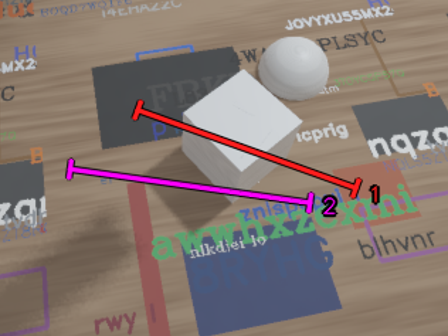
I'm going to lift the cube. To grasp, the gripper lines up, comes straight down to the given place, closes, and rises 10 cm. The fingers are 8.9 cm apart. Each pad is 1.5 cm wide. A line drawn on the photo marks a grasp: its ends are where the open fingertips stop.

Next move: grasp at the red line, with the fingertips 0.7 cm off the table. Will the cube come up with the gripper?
Yes.
